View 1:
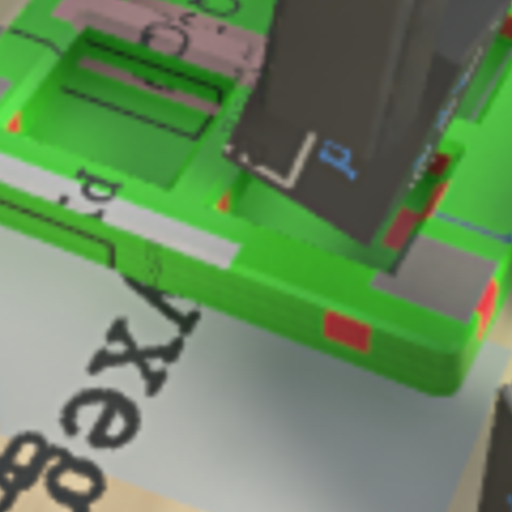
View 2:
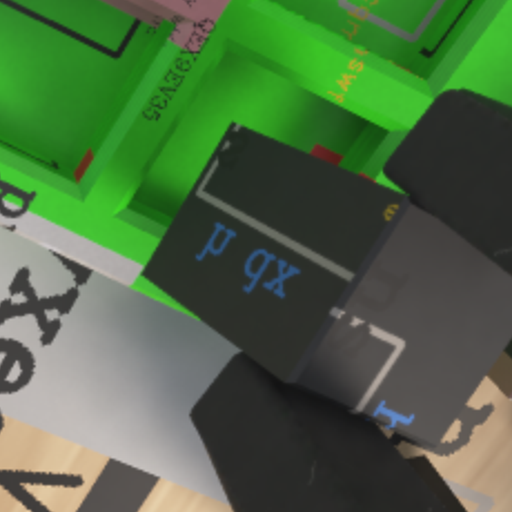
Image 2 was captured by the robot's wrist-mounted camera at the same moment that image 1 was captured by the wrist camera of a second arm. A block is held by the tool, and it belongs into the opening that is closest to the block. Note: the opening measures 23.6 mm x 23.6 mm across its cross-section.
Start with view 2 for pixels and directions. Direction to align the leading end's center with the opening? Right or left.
Right
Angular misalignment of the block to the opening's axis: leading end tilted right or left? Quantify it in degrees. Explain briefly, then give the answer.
Leading end at (248, 229)
30 mm back along its center line: (417, 326)
If it were straight, that would be at (330, 343)
The difference has a component of 88.8 px right
At about 10.39 px/mm, that's 88.8 / 10.39 = 8.5 mm
Its rear end leans asin(8.5 / 30) = 16° that way, so its leading end points left
Final answer: 16° left
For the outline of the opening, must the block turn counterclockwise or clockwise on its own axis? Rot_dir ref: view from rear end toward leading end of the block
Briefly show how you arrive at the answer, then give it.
Across its leading end, its midline runs from (205, 299) to (291, 158)
Matched to the opening, that would run from (208, 300) to (289, 157)
So it's rolled about 2° clockwise
Final answer: Counterclockwise
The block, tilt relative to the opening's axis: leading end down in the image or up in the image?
Down
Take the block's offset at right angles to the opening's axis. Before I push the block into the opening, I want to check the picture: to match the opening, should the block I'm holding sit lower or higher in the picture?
higher
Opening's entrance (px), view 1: (336, 174)
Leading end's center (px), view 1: (325, 163)
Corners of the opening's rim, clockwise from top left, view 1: (289, 89), (454, 148), (387, 265), (215, 200)
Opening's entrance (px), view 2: (257, 174)
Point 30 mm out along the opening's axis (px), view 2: (339, 270)
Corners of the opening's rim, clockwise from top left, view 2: (230, 52), (394, 134), (283, 286), (127, 211)
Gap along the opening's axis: 6.7 mm
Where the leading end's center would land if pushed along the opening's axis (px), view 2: (233, 210)
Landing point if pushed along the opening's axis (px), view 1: (321, 201)
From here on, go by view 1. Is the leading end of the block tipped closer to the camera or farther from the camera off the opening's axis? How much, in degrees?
5° closer
